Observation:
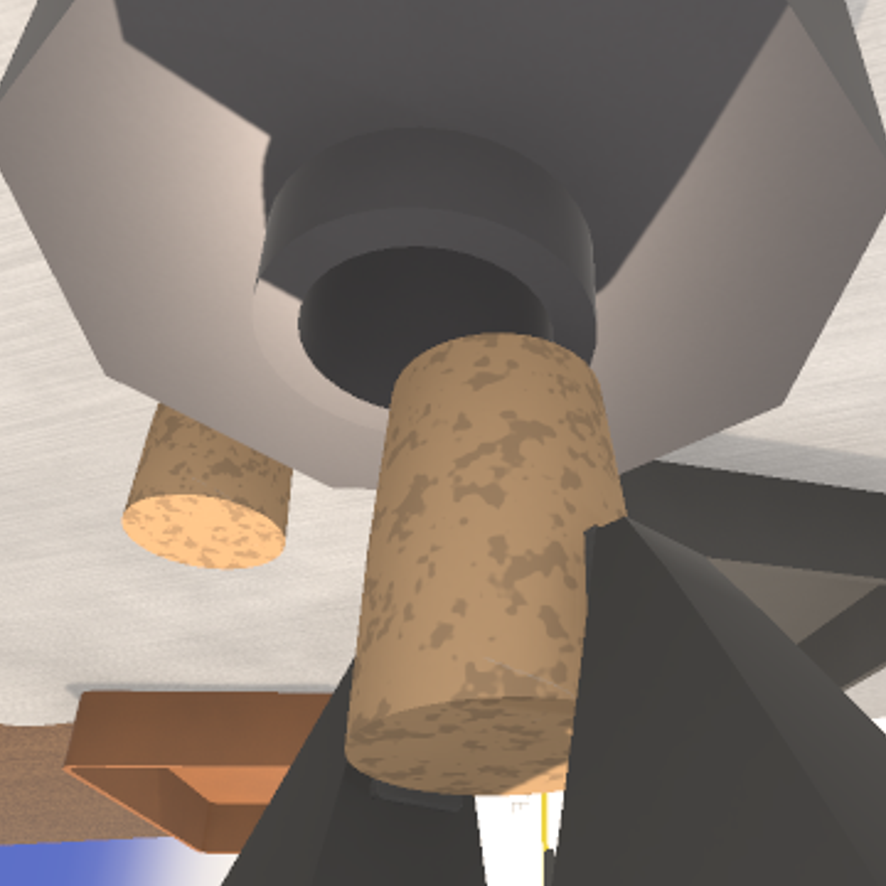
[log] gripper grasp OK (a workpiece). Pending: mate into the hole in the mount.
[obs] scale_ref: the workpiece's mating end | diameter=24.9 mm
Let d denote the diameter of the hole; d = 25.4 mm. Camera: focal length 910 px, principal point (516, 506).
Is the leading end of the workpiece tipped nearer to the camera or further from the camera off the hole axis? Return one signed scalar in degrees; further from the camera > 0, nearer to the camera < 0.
2
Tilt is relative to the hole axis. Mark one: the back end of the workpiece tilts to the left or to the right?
right
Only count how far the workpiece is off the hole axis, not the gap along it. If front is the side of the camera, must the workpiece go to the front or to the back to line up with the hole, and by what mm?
To the front, 6 mm.
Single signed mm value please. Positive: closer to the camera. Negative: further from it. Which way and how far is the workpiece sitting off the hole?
-6
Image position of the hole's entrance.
(426, 341)
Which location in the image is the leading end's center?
(497, 406)
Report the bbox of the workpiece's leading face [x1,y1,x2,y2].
[392, 333, 601, 465]
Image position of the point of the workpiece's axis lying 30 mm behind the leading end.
(503, 676)
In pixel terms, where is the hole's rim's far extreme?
(427, 415)
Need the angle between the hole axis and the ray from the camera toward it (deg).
50°
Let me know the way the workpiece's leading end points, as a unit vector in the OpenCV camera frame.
[-0.03, -0.84, 0.53]
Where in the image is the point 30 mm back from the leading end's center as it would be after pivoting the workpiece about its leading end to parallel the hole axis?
(492, 681)
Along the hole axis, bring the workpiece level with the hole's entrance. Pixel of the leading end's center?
(497, 381)
